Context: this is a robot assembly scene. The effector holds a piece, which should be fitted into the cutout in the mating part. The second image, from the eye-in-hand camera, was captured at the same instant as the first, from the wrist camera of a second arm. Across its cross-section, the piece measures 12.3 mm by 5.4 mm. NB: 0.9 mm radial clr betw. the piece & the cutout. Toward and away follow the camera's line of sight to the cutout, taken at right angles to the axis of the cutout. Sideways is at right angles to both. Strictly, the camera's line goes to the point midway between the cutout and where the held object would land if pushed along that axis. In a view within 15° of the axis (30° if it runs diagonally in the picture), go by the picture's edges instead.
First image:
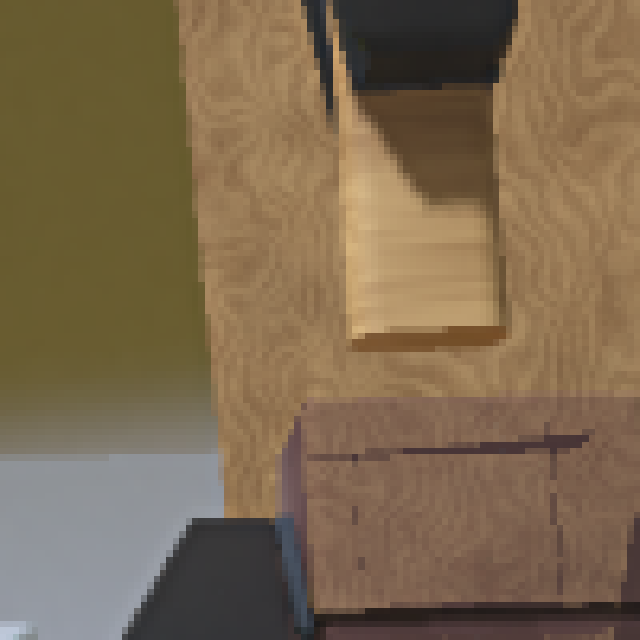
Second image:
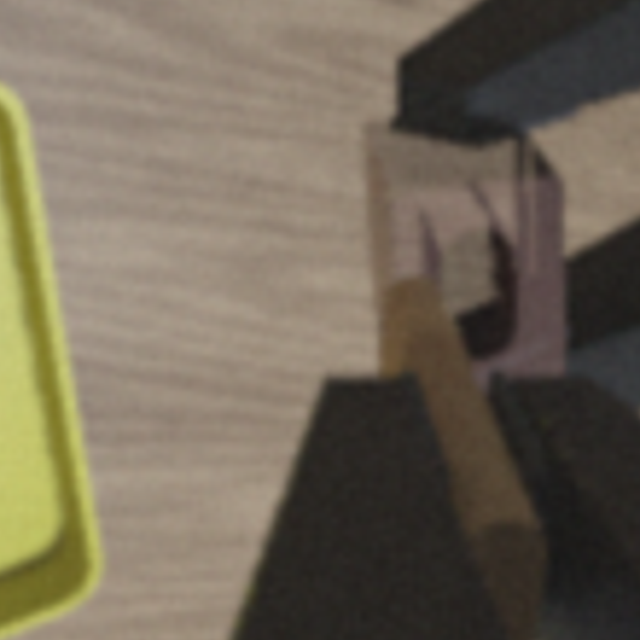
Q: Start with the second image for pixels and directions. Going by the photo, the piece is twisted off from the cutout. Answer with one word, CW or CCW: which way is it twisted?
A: CW

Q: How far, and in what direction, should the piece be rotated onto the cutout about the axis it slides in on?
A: 6.3 degrees counterclockwise

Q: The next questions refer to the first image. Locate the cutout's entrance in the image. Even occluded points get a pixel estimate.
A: [449, 427]

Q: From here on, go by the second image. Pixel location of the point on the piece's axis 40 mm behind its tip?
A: [499, 598]

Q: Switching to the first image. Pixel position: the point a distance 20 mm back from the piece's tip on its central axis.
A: [412, 99]

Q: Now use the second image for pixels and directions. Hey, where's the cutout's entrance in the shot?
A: [479, 295]

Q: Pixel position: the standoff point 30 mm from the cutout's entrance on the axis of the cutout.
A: [551, 452]

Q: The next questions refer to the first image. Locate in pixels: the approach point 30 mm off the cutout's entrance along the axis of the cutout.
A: [421, 40]

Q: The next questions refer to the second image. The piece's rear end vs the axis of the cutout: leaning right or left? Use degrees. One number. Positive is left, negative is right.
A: -0.3

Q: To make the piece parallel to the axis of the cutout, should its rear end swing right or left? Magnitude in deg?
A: Left, 0.3°

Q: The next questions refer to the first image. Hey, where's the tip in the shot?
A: [429, 340]

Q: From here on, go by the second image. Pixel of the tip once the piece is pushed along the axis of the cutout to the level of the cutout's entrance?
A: [395, 296]

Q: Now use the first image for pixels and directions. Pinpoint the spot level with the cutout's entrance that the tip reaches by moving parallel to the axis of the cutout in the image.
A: [437, 456]

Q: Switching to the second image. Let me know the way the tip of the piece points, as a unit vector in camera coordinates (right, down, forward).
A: [0.01, -0.43, 0.90]

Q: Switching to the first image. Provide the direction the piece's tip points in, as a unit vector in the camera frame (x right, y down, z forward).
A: [0.03, 0.98, -0.19]

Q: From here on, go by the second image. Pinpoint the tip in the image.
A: [409, 337]
